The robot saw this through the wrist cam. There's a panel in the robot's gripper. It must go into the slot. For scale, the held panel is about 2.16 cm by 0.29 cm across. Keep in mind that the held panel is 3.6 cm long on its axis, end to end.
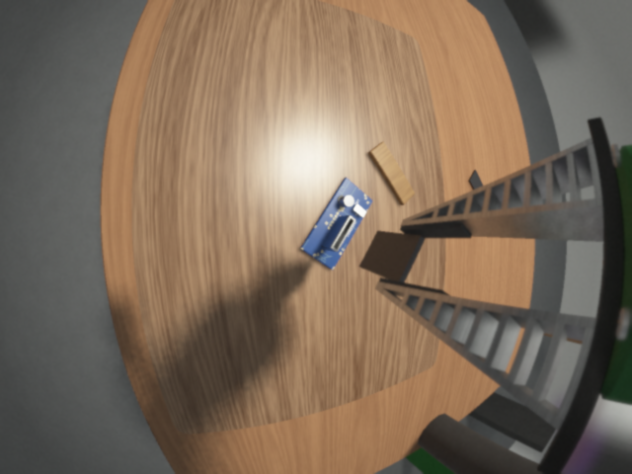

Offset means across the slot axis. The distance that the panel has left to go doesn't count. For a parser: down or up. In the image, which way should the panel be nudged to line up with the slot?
up
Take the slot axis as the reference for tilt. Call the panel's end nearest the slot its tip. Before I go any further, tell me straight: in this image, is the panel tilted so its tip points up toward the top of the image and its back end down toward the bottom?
Yes
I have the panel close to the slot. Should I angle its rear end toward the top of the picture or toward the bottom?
Top
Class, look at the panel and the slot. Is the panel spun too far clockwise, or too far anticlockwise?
anticlockwise
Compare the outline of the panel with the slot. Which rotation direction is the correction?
Clockwise
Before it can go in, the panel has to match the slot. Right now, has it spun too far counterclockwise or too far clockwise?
counterclockwise
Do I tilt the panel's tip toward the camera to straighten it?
Yes.
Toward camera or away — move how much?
1.4 mm toward the camera.
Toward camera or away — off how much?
1.4 mm away from the camera.
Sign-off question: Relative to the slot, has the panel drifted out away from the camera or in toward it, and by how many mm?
Out away from the camera, 1.4 mm
